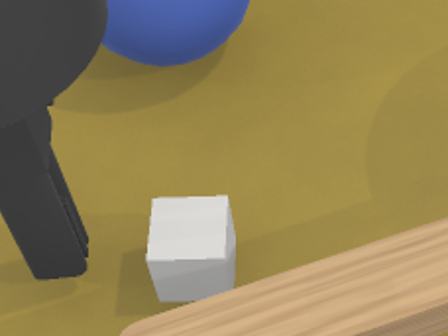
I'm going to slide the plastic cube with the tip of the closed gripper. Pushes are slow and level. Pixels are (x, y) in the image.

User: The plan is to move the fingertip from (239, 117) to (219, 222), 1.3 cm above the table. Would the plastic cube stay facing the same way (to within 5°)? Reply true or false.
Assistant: false
